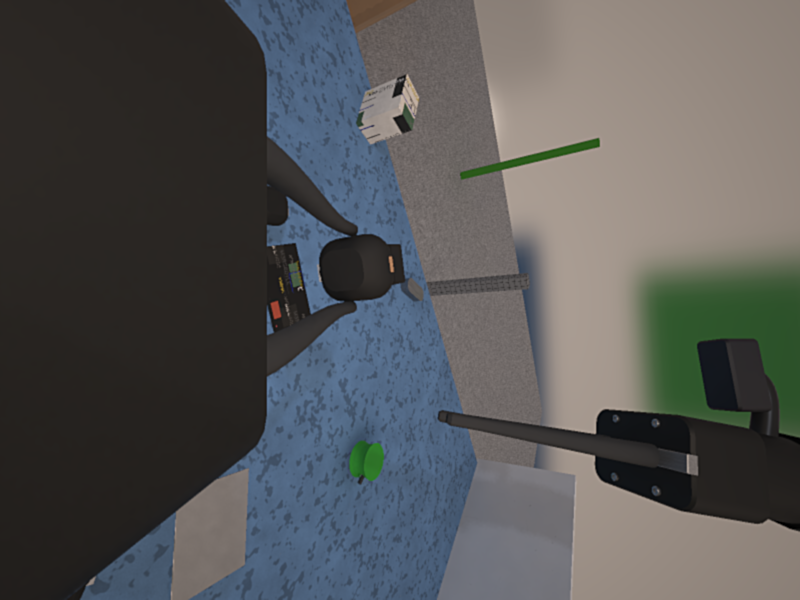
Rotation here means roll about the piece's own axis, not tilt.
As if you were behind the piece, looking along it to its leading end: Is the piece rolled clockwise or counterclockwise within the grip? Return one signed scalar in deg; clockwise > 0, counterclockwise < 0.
-6.4

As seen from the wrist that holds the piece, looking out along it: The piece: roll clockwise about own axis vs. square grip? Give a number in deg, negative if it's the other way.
-6.4

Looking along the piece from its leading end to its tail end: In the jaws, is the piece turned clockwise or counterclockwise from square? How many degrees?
Clockwise, 6.4°

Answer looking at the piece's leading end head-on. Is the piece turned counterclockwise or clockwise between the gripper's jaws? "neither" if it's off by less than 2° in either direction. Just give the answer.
Clockwise
